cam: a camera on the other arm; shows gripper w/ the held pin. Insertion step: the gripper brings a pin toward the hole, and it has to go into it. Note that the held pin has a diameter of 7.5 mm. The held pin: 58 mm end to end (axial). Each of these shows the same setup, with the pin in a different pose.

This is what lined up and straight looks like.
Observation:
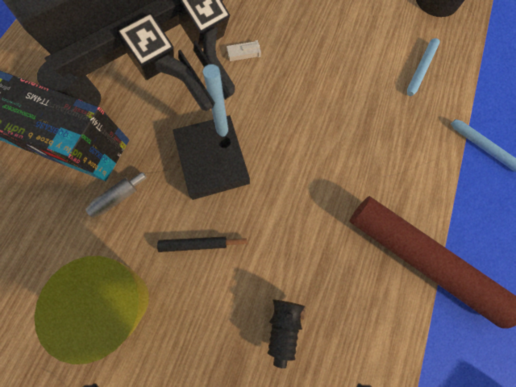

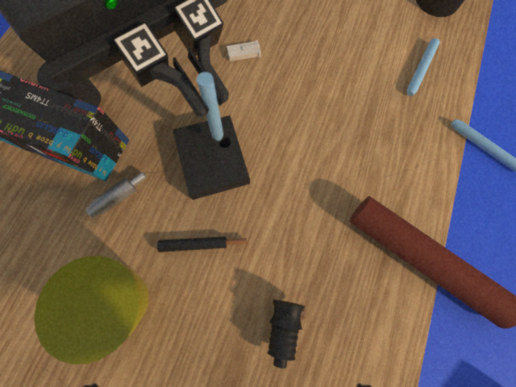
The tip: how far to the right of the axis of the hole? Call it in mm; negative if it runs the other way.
-3.5
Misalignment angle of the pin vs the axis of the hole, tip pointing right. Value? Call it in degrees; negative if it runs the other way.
0
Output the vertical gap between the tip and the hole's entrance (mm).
10.0 mm

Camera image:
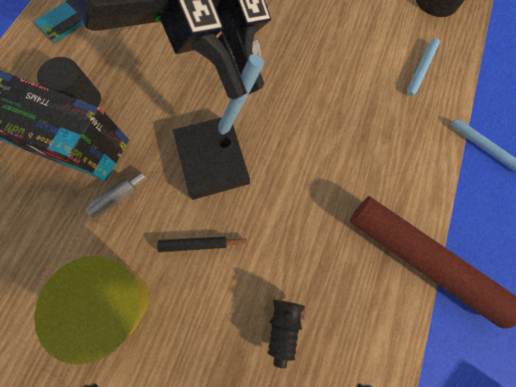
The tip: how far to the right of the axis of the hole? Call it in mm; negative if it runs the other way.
-0.1
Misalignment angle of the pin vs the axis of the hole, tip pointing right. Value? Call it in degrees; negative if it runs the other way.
-22
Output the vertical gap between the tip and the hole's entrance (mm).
15.7 mm

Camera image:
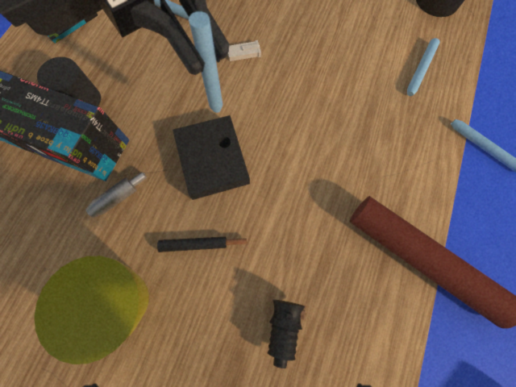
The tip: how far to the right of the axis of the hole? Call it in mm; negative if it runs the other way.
-0.8
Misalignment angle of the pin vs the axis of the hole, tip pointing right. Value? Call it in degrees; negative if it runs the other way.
0
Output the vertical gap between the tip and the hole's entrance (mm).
38.2 mm
